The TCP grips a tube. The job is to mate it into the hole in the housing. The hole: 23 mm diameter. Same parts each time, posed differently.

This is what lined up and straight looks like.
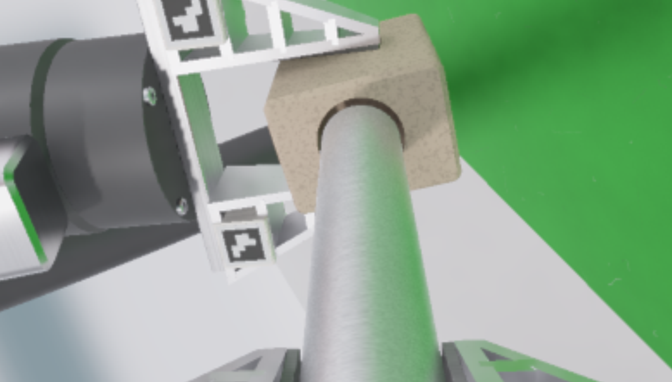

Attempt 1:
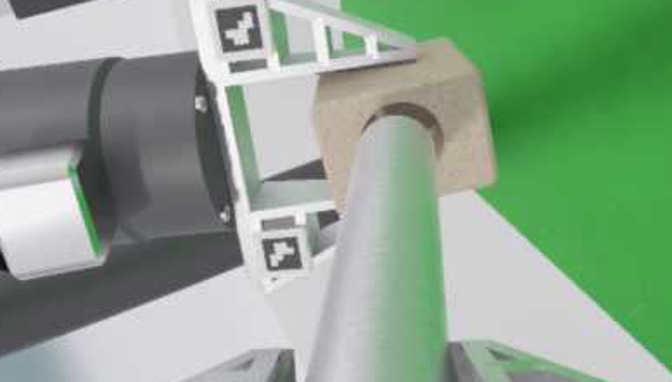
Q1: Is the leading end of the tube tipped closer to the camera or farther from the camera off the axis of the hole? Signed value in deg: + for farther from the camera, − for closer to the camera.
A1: -2

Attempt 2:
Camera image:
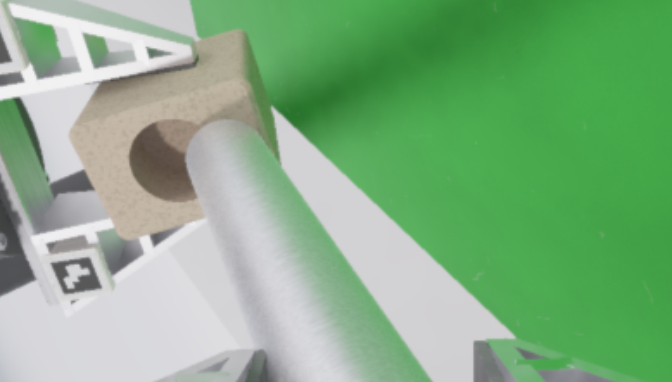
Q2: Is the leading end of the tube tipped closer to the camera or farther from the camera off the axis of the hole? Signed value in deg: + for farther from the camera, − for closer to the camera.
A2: 3

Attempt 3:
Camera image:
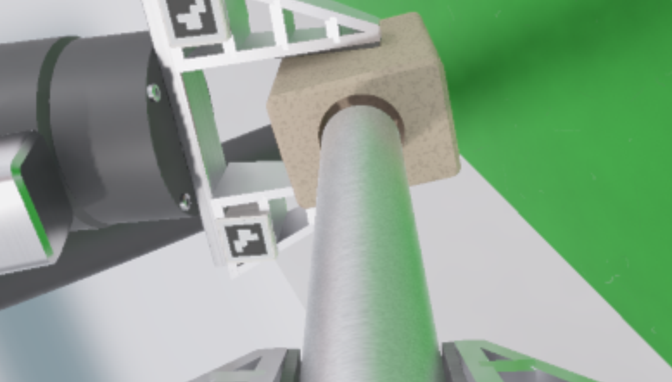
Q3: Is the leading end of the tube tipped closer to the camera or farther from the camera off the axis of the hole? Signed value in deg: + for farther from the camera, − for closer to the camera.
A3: 0

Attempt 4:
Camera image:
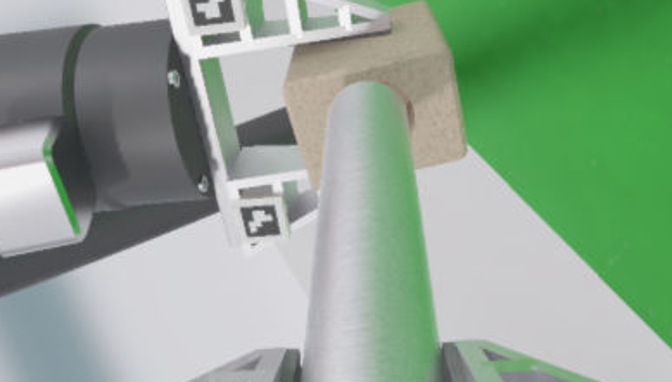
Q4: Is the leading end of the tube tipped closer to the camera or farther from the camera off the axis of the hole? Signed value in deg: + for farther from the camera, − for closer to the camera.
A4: -3

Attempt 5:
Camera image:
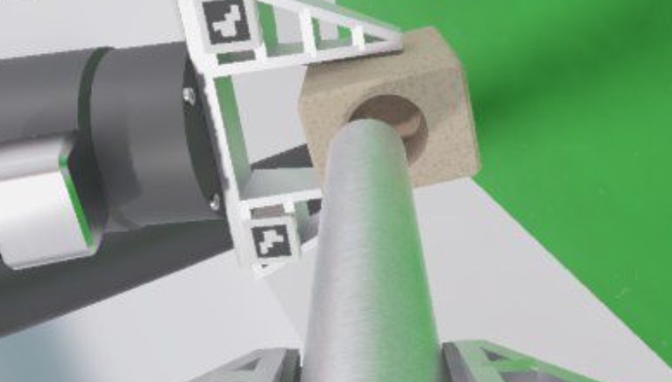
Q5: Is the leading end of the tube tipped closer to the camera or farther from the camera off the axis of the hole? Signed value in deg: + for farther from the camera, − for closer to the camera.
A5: -1

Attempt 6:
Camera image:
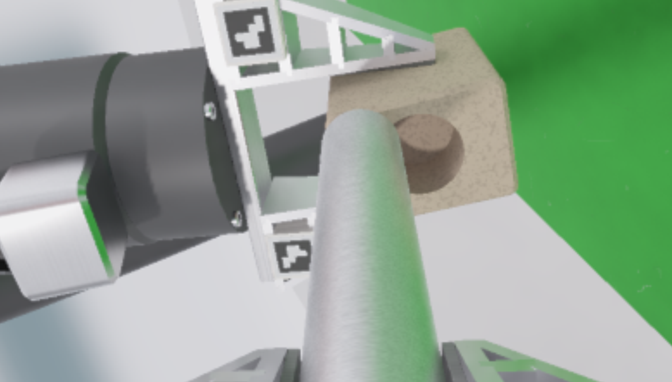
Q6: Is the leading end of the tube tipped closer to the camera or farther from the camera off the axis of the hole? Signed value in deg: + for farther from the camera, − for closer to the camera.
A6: 1

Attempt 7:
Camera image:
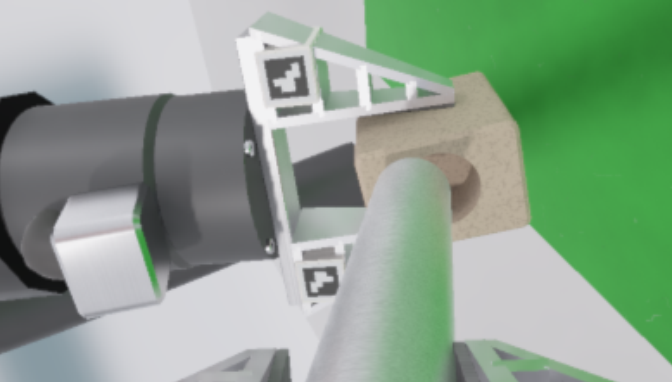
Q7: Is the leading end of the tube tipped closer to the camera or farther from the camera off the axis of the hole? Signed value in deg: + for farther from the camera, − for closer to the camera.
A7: 9
